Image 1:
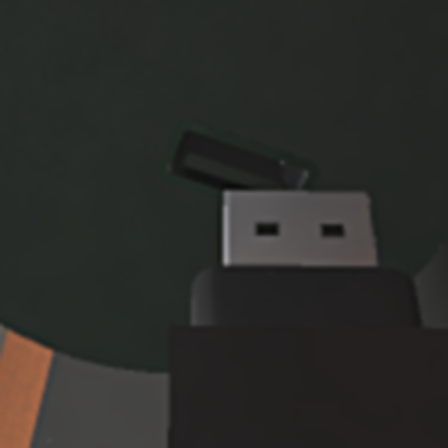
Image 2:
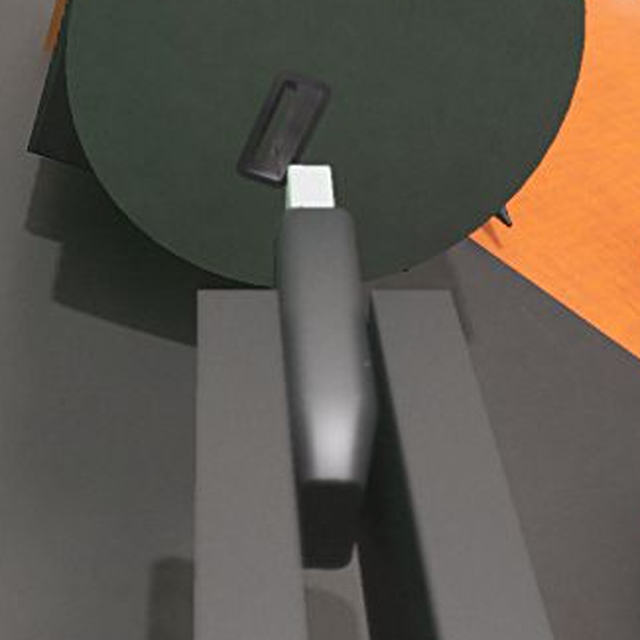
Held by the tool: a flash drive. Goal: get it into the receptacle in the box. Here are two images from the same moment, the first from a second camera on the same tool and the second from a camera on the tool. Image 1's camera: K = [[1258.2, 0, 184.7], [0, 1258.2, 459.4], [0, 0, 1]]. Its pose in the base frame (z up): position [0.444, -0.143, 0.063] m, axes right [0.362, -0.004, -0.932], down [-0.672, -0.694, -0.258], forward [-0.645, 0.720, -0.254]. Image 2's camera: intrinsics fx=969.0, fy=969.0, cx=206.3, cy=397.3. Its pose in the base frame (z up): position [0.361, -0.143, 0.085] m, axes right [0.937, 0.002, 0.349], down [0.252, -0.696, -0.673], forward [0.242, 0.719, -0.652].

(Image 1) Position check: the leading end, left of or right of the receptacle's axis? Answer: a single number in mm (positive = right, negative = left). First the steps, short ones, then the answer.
Leading end at [294, 212], receptacle at [238, 171]
Gap along the axis ≈ 10.2 mm
Pushed straight in, it lands at [287, 150]
Its miss has a component of 50.6 px right
Scale that way ≈ 10.92 px/mm
Offset = 50.6 / 10.92 = 4.6 mm
So: 4.6
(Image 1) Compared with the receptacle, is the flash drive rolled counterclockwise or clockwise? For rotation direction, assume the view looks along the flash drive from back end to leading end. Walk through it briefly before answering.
Across its leading end, its midline runs from [224, 210] to [364, 213]
Matched to the receptacle, that would run from [229, 190] to [357, 233]
So it's rolled about 20° counterclockwise
So: counterclockwise
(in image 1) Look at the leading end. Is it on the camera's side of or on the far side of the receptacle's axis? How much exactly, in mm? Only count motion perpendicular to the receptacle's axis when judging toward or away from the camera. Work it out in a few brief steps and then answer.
Image 1: leading end at [294, 212], receptacle at [238, 171]
Image 2: leading end at [305, 212], receptacle at [282, 131]
Let g be the gap along the axis, d the offset away from image 1's camera, and s the offset to the right in image 1
s ≈ 4.6 mm
In image 1 it looks 3.7 mm out along the axis: 0.52 g + 0.86 d - 0.03 s = 3.7
In image 2 it looks 1.5 mm across the axis (right is positive): -1.0 d - 0.01 s = 1.5
Solving: g = 9.9 mm, d = -1.5 mm
So: camera's side, 1.5 mm
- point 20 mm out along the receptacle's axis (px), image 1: [246, 302]
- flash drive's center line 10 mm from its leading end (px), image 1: [300, 285]
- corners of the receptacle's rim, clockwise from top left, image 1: [185, 128], [309, 171], [288, 213], [166, 172]
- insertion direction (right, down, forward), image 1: [0.00, -0.69, 0.72]
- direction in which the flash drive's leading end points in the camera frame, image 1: [0.01, -0.72, 0.69]
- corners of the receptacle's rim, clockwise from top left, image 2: [284, 77], [323, 92], [280, 181], [243, 169]
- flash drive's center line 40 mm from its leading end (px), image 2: [323, 480]
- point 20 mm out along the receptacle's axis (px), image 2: [293, 230]
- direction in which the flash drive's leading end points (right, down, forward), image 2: [0.04, -0.68, 0.73]
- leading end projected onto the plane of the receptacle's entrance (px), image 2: [299, 165]
